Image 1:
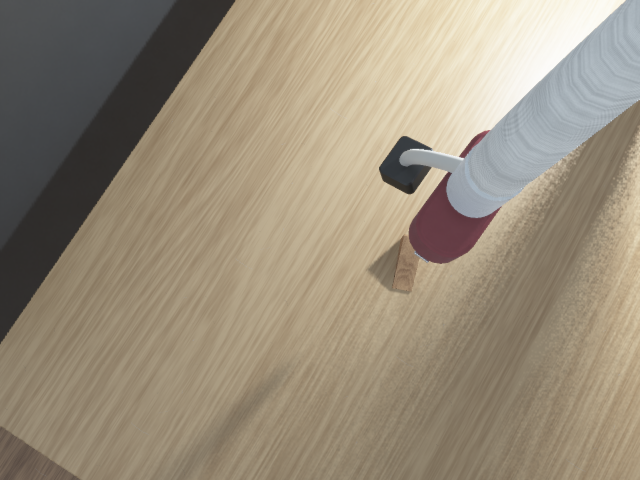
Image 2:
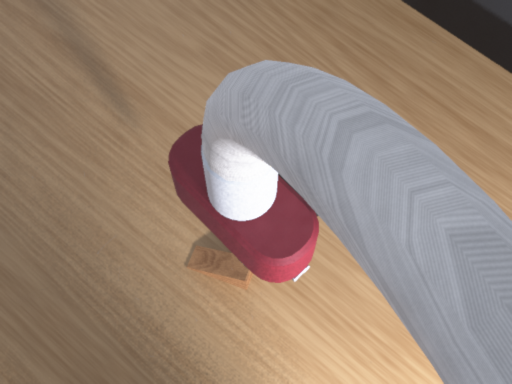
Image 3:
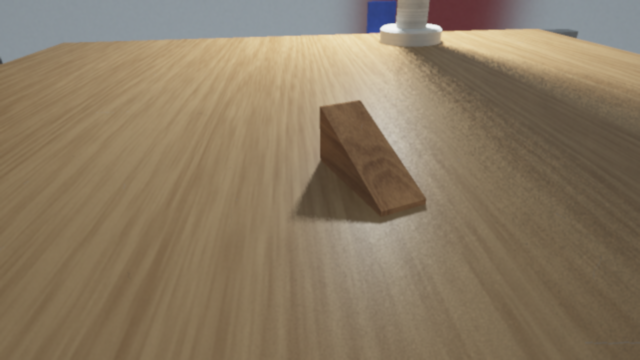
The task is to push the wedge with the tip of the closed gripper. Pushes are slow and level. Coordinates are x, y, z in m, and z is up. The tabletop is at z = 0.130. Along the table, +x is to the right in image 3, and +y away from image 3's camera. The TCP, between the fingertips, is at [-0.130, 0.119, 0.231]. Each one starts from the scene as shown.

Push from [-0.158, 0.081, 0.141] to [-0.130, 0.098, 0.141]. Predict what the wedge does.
It slides, and turns clockwise by about 25° (seen from above).

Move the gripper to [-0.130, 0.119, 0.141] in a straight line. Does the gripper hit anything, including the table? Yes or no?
Yes

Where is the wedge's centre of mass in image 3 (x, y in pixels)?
[359, 153]
